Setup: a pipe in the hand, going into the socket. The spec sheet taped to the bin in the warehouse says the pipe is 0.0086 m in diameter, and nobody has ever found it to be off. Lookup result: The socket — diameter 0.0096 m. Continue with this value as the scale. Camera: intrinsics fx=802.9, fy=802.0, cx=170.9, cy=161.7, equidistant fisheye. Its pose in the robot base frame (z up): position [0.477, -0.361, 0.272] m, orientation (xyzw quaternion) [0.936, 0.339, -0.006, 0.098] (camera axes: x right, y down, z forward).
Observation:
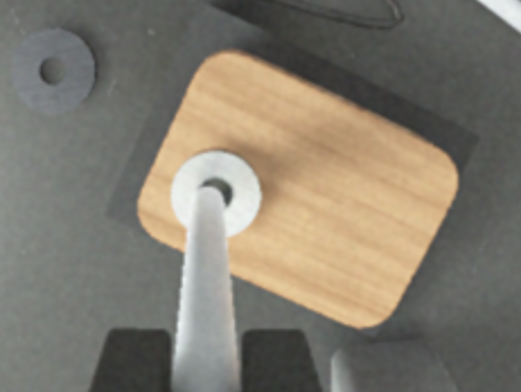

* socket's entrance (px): (215, 195)
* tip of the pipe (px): (207, 202)
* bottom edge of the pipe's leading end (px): (207, 218)
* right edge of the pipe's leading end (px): (223, 203)
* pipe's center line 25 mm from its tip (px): (207, 226)
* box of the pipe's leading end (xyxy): [190, 186, 223, 218]
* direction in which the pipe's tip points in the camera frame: [0.04, -0.17, 0.99]
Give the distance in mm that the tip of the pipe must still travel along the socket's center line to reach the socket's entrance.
Hard to tell when looking along the axis: roughly 2 to 25 mm. A side view would settle it.
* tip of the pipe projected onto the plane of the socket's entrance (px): (208, 193)
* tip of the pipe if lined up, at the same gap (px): (214, 205)
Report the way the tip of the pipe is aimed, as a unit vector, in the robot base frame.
[-0.02, -0.03, -1.00]
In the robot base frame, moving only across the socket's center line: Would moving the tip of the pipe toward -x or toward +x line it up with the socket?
+x
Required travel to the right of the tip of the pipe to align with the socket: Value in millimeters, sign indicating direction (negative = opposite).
1.9
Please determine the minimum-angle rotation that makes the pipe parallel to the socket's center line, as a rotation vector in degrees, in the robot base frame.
[2, -1, 0]
